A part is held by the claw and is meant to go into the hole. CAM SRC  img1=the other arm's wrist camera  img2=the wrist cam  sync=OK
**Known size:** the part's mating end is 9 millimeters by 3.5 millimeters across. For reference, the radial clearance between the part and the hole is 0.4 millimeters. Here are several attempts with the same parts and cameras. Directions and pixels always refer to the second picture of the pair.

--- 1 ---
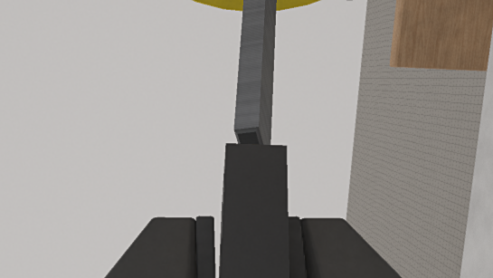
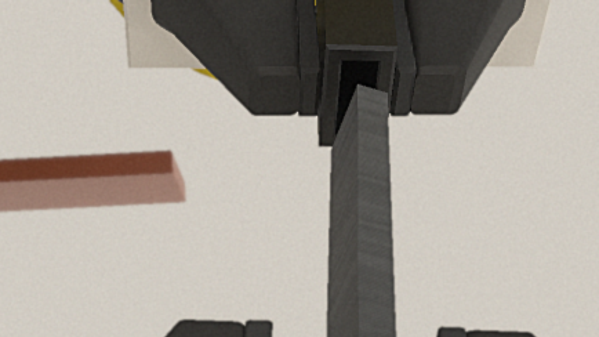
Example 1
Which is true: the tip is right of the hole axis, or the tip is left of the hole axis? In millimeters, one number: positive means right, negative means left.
0
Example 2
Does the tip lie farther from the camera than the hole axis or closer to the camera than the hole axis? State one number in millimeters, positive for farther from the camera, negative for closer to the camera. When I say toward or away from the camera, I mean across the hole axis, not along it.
0
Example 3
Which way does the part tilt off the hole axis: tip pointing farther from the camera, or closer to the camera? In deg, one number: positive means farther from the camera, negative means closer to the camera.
0

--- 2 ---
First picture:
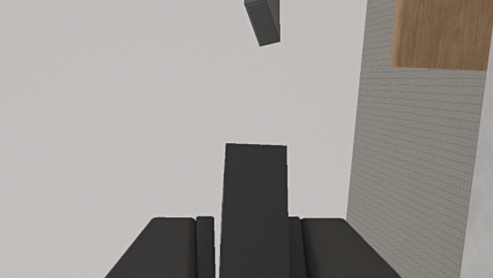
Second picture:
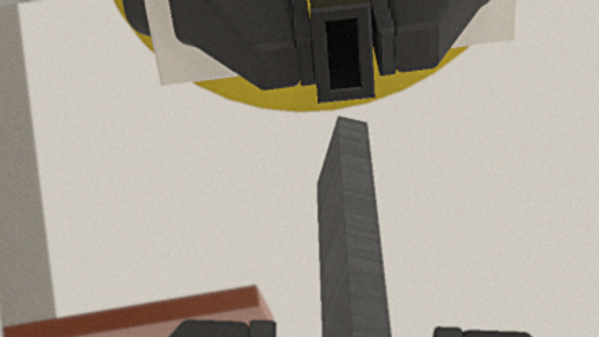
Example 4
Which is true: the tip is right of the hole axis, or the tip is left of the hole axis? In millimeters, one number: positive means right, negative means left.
-1
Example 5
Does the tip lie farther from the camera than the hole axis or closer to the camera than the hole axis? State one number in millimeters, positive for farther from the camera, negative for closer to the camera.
-1
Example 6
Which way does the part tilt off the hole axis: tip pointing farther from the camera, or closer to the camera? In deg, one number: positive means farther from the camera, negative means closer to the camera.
0

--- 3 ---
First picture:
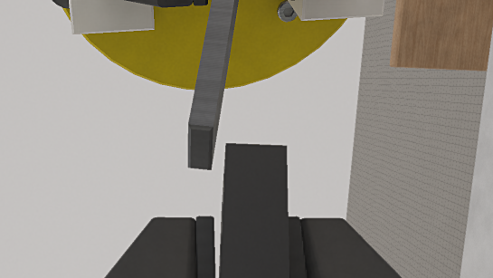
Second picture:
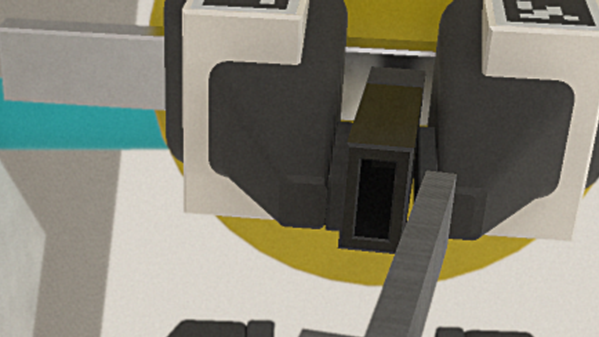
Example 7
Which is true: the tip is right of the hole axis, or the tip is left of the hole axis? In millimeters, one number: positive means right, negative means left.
+7
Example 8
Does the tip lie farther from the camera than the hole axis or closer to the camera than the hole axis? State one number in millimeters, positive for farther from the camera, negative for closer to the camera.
-1
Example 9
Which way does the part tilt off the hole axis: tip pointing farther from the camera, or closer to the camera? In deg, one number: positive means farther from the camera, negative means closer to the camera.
-1

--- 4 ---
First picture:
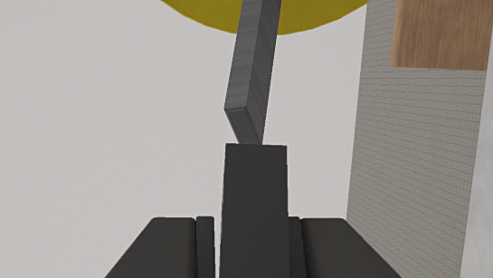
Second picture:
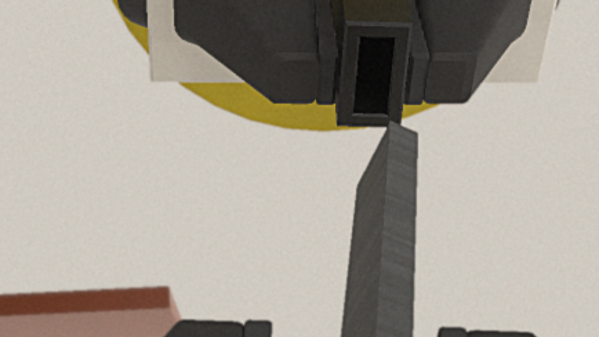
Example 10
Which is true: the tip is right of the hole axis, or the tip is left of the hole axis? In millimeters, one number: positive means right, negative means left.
0
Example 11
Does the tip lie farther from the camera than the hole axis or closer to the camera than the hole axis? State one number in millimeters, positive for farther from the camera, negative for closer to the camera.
+5
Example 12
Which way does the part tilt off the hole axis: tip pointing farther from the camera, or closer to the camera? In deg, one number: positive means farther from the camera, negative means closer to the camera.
+1

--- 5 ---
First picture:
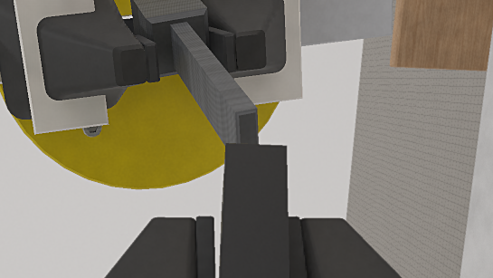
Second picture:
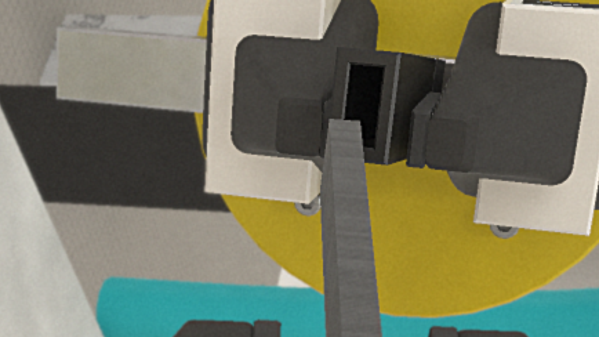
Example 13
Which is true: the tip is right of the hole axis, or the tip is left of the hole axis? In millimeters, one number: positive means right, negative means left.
0
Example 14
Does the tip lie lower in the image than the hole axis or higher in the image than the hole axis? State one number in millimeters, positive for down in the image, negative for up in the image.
+5
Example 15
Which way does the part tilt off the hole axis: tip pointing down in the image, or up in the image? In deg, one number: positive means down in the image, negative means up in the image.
-25
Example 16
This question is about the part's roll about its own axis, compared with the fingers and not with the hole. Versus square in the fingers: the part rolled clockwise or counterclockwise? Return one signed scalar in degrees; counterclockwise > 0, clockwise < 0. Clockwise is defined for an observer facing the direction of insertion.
-3

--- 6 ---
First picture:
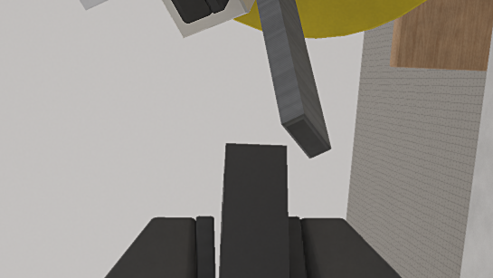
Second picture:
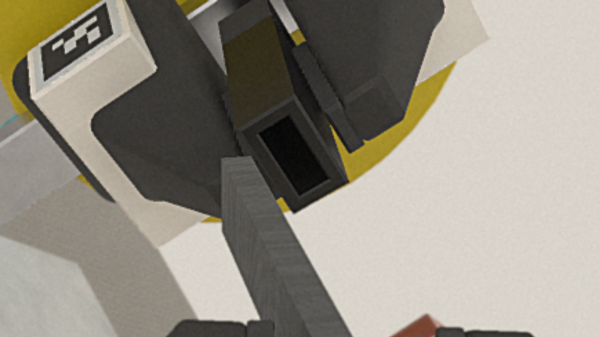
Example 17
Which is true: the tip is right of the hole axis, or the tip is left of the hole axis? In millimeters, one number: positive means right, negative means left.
-8
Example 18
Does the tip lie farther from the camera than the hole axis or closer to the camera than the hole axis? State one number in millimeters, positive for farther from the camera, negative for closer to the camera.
0
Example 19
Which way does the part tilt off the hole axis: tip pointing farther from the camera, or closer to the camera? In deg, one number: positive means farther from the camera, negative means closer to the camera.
+2
